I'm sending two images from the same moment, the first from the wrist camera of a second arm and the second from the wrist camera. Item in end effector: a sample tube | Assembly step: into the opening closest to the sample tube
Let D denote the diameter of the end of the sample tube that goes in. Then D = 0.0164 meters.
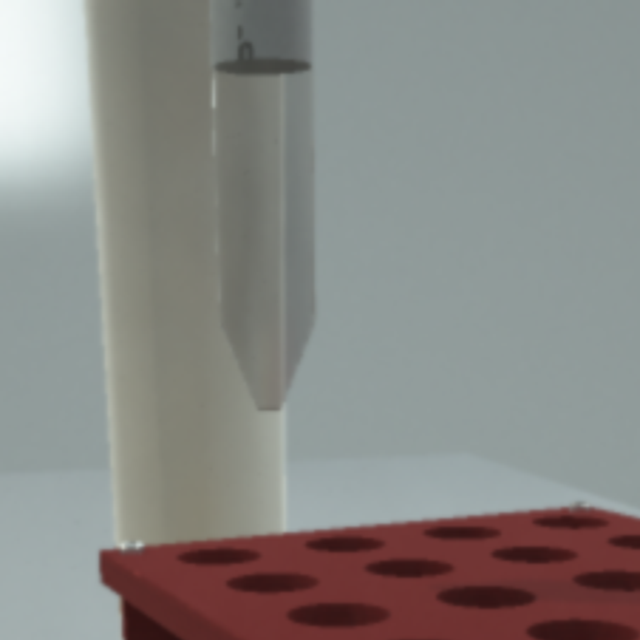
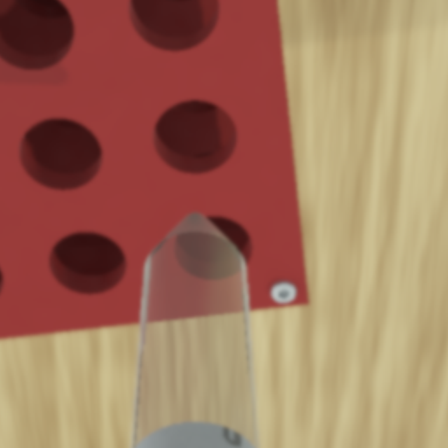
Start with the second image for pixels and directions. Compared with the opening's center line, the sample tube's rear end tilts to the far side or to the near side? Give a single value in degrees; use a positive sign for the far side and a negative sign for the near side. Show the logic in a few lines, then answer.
If it were straight, the sample tube would be seen about 34° from end-on
It's seen about 34° from end-on
Its rear end leans 34 - 34 = 0°
=> 0

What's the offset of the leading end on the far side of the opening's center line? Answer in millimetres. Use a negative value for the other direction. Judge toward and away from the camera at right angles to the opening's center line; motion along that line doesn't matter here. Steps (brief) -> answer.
The second image: leading end at (195, 222), opening at (195, 137)
The first image: leading end at (269, 409), opening at (272, 582)
Let g be the gap along the axis, d the offset away from the second image's camera, and s the offset to the right in the second image
s ≈ -0.1 mm
In the second image it looks 14.8 mm out along the axis: 0.48 g + 0.88 d = 14.8
In the first image it looks 30.0 mm out along the axis: 0.98 g + 0.2 d - 0.05 s = 30.0
Solving: g = 30.6 mm, d = 0.1 mm
=> +0.1

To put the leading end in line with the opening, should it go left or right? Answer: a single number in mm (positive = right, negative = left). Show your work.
Leading end at (195, 222), opening at (195, 137)
Gap along the axis ≈ 30.6 mm
Pushed straight in, it lands at (194, 138)
Its miss has a component of 0.4 px left
Scale that way ≈ 4.93 px/mm
Offset = 0.4 / 4.93 = 0.1 mm
=> +0.1

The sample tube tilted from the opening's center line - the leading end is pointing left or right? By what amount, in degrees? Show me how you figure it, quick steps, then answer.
Leading end at (195, 222)
50 mm back along its center line: (195, 440)
If it were straight, that would be at (196, 439)
The difference has a component of 1.1 px left
At about 7.78 px/mm, that's 1.1 / 7.78 = 0.1 mm
Its rear end leans asin(0.1 / 50) = 0° that way
=> 0°
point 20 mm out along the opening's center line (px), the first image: (270, 471)
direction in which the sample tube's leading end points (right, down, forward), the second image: [0.00, -0.50, 0.86]
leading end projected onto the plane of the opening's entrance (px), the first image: (272, 582)
